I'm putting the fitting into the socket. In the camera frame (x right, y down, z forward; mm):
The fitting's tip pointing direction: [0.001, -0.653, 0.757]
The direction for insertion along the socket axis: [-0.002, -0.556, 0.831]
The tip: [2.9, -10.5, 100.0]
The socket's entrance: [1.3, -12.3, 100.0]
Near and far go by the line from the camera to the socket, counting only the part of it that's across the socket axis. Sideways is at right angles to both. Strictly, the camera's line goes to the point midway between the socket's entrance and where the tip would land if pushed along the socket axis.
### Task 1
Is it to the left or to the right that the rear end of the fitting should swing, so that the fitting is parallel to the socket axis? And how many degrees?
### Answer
right, 1°
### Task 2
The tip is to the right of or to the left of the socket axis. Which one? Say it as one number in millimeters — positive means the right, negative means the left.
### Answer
1.5
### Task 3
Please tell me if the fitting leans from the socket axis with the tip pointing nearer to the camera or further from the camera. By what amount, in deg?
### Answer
nearer, 7°
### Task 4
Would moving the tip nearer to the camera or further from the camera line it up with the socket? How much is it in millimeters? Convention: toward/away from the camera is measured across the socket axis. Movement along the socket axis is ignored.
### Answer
nearer, 1.6 mm
